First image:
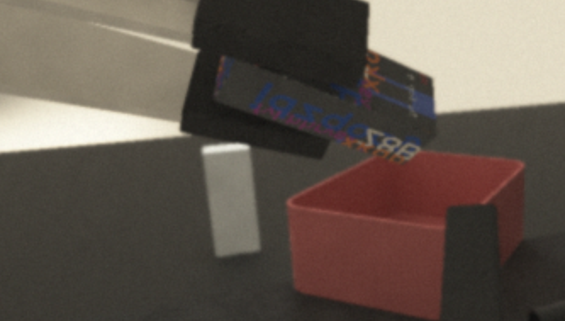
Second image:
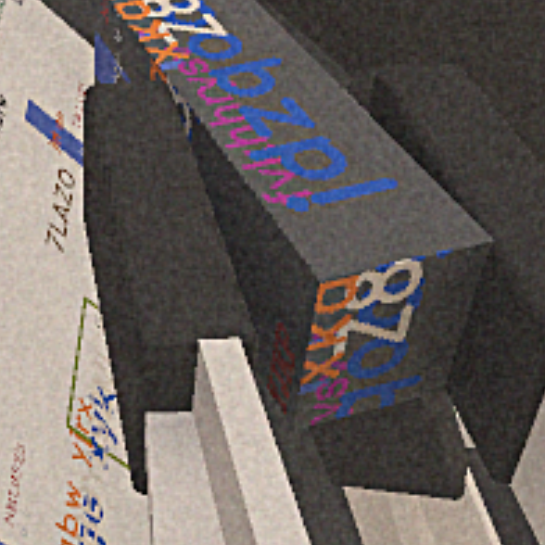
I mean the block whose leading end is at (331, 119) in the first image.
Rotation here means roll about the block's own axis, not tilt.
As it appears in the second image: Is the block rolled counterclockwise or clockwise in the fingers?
Counterclockwise
